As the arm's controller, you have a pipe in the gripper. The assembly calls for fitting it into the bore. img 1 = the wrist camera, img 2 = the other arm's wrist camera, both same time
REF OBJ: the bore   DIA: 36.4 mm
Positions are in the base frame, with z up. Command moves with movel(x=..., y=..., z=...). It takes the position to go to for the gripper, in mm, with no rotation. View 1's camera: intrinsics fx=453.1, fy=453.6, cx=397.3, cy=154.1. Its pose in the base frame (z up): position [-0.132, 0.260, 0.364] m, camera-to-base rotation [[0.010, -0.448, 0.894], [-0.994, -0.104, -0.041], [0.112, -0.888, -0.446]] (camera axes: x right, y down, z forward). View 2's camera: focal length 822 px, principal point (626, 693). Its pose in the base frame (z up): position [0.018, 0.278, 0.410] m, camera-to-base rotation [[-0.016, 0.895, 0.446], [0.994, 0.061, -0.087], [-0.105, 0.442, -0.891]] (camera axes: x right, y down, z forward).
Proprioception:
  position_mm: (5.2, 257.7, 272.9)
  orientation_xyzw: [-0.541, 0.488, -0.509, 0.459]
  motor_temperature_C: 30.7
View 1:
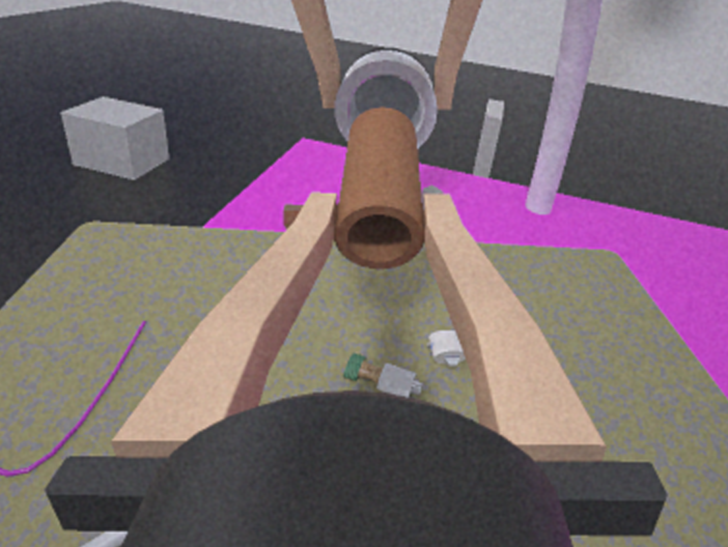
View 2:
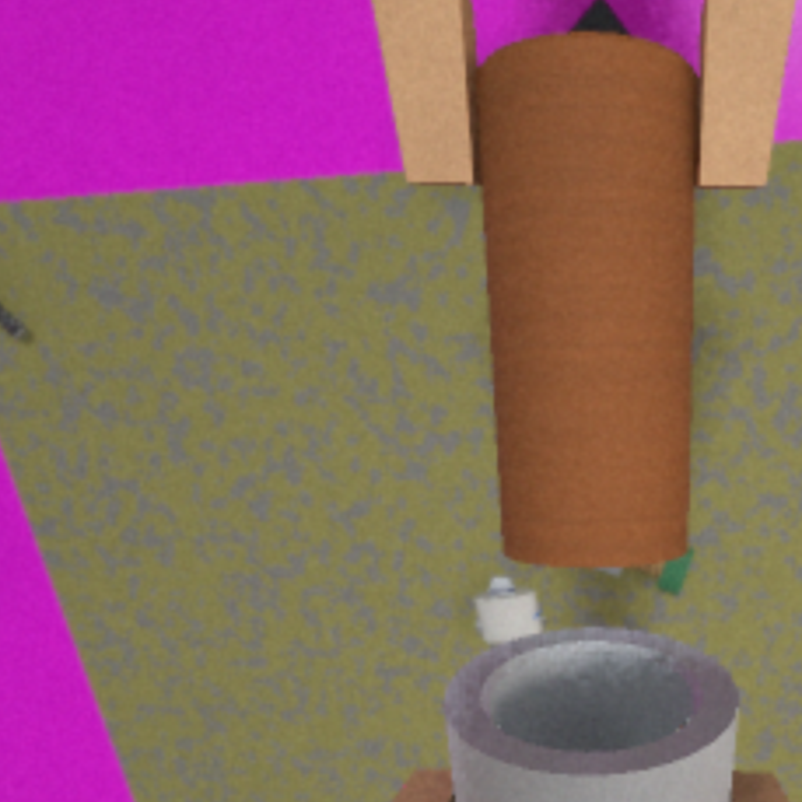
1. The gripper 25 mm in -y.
movel(x=5.2, y=232.7, z=272.9)
